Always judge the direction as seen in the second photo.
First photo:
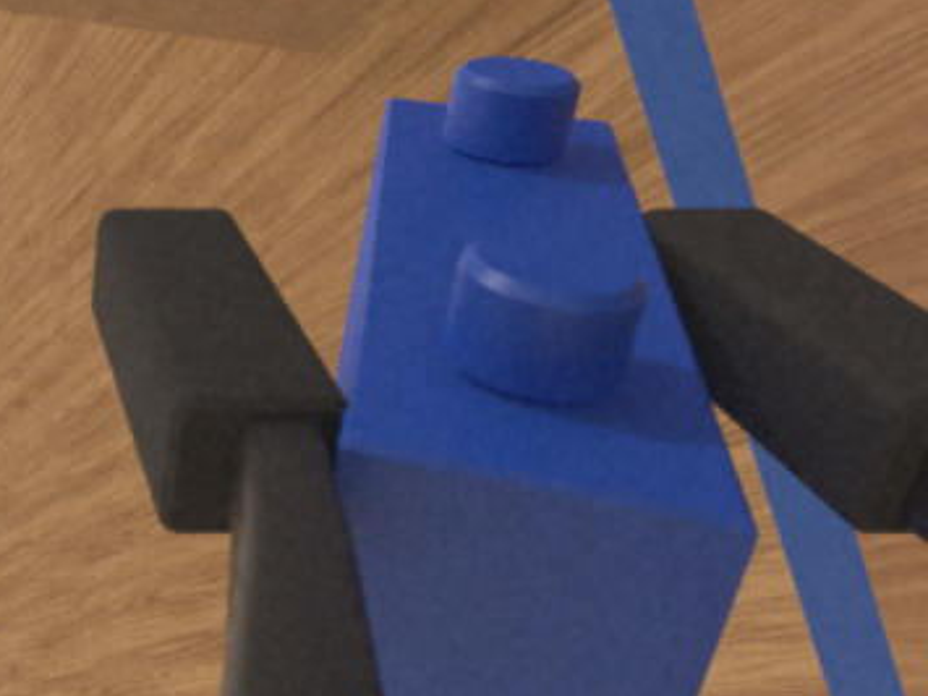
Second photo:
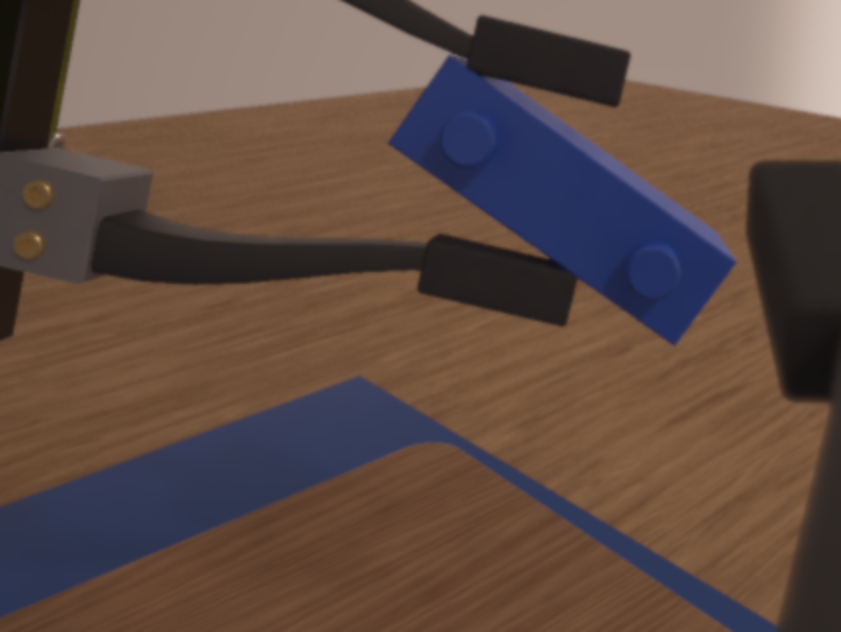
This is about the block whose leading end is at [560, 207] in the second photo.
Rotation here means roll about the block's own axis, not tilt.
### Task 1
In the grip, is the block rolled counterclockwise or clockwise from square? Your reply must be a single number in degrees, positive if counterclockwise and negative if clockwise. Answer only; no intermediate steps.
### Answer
-22
